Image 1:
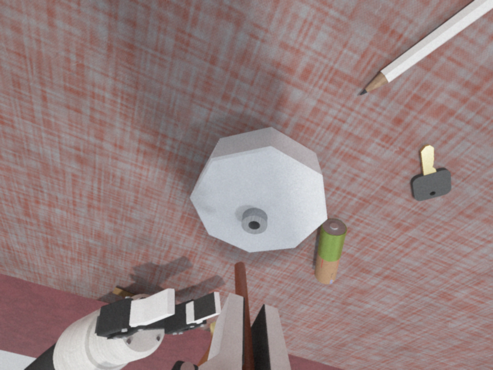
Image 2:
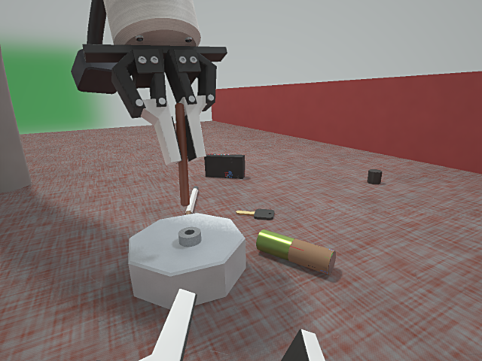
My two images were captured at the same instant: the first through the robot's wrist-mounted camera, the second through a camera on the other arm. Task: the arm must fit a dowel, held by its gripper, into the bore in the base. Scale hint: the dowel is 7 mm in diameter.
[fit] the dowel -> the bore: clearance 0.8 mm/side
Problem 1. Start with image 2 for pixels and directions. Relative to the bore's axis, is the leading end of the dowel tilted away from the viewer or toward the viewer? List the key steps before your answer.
If it were straight, the dowel would be seen about 68° from end-on
It's seen about 81° from end-on
Its rear end leans 81 - 68 = 13° away from the viewer, so its leading end points toward the viewer
Answer: toward
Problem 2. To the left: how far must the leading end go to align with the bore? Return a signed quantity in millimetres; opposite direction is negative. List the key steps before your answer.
Leading end at (185, 205), bore at (189, 232)
Gap along the axis ≈ 28.3 mm
Pushed straight in, it lands at (188, 238)
Its miss has a component of 1.7 px to the left
Scale that way ≈ 1.25 px/mm
Offset = 1.7 / 1.25 = 1.4 mm
Answer: -1.4
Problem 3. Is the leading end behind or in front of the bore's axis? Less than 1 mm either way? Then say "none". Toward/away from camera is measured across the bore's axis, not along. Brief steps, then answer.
Image 2: leading end at (185, 205), bore at (189, 232)
Image 1: leading end at (239, 264), bore at (254, 225)
Let g be the gap along the axis, d the offset away from image 2's camera, and s the offset to the right in image 2
s ≈ -1.3 mm
In image 2 it looks 20.2 mm out along the axis: 0.88 g + 0.47 d = 20.2
In image 1 it looks 25.7 mm out along the axis: 0.72 g - 0.58 d + 0.4 s = 25.7
Solving: g = 28.3 mm, d = -10.0 mm
Answer: in front
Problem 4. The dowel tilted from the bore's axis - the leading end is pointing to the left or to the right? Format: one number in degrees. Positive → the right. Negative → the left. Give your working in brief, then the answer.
Leading end at (185, 205)
50 mm back along its center line: (181, 139)
If it were straight, that would be at (179, 140)
The difference has a component of 2.4 px to the right
At about 1.4 px/mm, that's 2.4 / 1.4 = 1.7 mm
Its rear end leans asin(1.7 / 50) = 2° that way, so its leading end points to the left
Answer: -2
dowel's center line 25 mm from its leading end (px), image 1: (241, 298)
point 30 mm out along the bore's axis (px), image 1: (250, 260)
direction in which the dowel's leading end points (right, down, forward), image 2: [0.04, 1.00, 0.08]
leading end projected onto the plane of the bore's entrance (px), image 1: (244, 231)
